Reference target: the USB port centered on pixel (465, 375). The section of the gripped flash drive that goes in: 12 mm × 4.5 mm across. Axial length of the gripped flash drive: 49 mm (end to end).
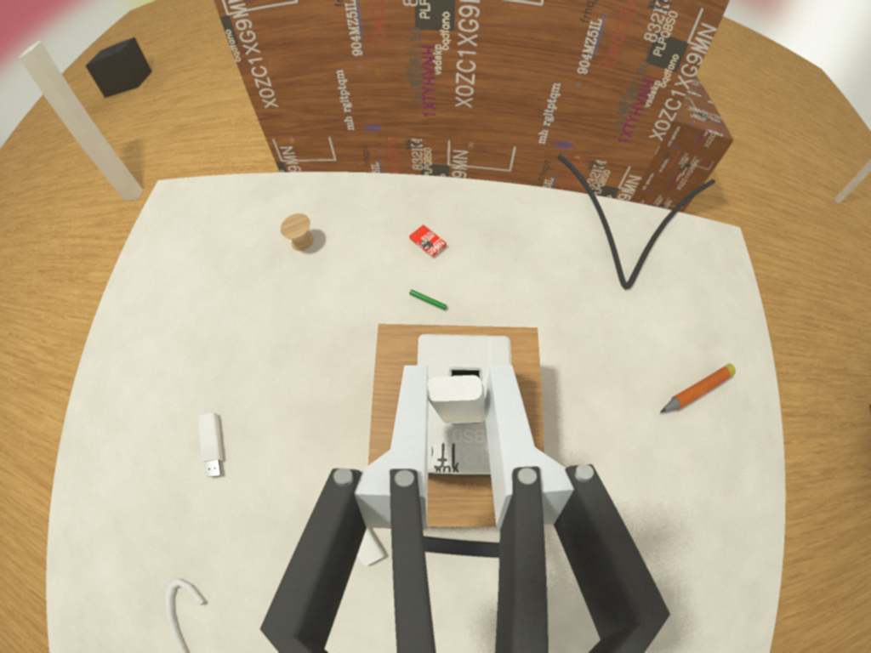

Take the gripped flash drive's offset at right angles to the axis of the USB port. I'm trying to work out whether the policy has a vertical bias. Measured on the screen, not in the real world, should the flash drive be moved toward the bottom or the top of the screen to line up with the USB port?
Top
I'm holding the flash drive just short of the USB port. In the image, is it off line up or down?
down
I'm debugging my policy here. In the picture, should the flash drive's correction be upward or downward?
Upward
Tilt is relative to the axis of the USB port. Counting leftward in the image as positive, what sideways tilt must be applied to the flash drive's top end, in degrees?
-8°
